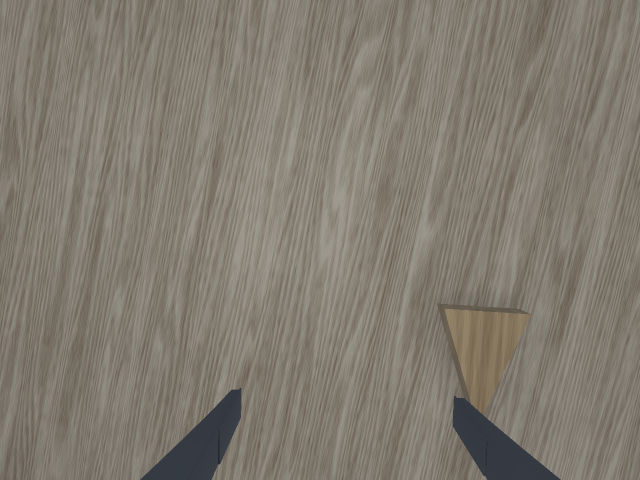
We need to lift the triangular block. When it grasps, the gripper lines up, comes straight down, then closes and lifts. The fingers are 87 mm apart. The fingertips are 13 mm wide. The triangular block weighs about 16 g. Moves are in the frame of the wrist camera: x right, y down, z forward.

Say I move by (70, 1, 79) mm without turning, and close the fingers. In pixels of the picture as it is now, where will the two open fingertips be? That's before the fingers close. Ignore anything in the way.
(378, 345) and (513, 350)

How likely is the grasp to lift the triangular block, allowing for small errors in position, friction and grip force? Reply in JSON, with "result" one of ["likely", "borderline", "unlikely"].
{"result": "likely"}

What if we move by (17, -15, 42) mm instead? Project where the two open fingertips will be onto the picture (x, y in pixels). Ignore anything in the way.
(290, 337) and (453, 342)
